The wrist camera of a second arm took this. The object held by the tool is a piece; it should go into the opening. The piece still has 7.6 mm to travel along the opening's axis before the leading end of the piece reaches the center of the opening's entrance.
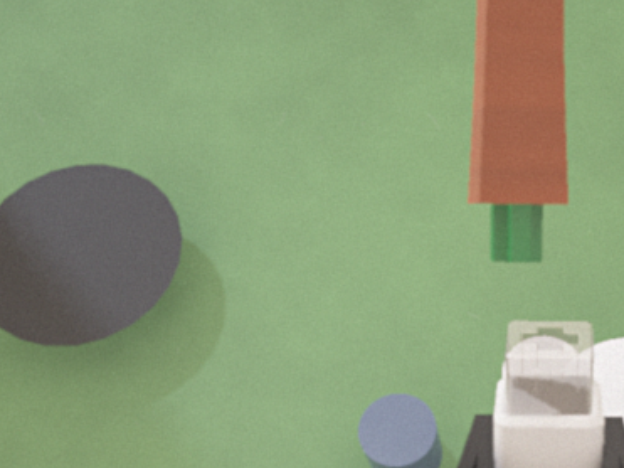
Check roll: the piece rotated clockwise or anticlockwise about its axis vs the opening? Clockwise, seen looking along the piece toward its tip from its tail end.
Anticlockwise
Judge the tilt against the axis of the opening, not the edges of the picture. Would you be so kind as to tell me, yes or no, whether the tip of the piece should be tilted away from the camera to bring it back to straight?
Yes
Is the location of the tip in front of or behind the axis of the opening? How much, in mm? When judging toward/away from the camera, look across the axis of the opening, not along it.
7.2 mm behind
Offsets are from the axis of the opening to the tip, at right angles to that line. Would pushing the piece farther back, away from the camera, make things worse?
Yes
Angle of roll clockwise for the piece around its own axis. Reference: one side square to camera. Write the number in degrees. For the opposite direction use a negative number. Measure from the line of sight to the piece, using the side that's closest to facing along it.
-10.5
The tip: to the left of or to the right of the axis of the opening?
Left
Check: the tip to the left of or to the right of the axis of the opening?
Left
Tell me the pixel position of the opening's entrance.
[550, 337]
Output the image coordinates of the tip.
[516, 261]
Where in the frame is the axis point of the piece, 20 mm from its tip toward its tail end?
[518, 103]
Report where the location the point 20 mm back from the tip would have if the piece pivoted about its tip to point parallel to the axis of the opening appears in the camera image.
[515, 106]
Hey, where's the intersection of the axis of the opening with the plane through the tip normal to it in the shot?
[551, 281]
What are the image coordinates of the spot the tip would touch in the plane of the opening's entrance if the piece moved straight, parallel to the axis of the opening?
[516, 315]
